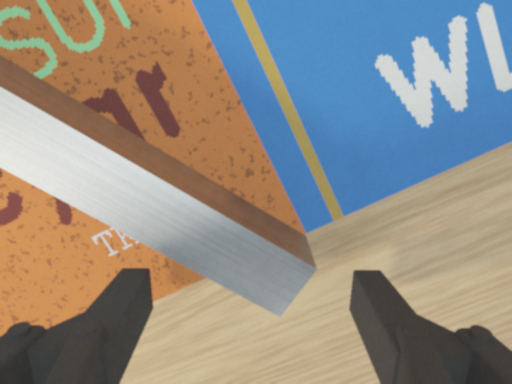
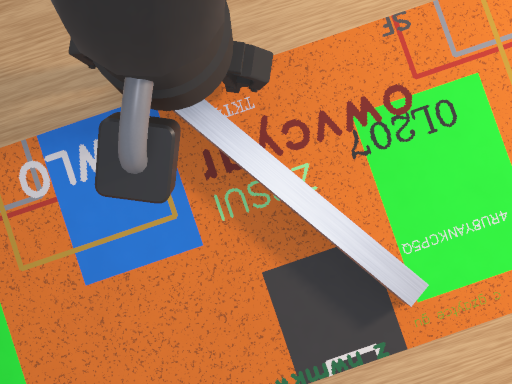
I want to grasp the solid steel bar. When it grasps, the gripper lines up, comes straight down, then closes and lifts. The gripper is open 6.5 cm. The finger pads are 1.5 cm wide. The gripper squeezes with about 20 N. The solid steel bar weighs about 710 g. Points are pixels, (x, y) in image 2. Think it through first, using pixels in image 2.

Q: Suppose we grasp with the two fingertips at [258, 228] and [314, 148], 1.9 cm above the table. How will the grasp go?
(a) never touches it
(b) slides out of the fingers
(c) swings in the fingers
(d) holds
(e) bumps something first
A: Way in: clear.
The fingers overlap it by 0.3 cm from their tips.
Width at the pads: 1.9 cm
Once gripped, the pads press on it head-on.
Weight: about 710 g
Center of mass: [287, 187], 0.1 cm horizontally from the middle of where it's gripped
The pads can hold that.
Answer: d
